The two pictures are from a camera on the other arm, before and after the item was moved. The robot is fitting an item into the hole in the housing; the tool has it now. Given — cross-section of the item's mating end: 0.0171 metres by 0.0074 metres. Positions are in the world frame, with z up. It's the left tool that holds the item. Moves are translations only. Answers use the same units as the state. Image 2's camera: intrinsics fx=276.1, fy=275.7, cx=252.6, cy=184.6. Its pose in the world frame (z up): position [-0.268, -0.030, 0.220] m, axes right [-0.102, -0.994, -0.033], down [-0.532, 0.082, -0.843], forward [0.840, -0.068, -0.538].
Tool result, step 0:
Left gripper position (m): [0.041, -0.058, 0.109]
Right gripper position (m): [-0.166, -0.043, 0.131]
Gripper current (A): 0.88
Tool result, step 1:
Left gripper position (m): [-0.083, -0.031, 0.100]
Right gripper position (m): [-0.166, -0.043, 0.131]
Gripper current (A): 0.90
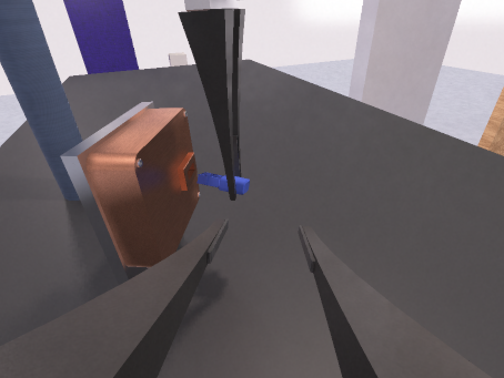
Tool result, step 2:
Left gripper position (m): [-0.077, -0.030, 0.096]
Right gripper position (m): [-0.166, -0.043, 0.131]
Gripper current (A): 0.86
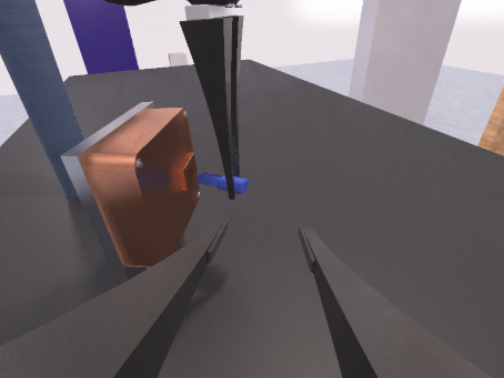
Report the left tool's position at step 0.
[0.041, -0.058, 0.109]
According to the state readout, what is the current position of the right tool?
[-0.166, -0.043, 0.131]
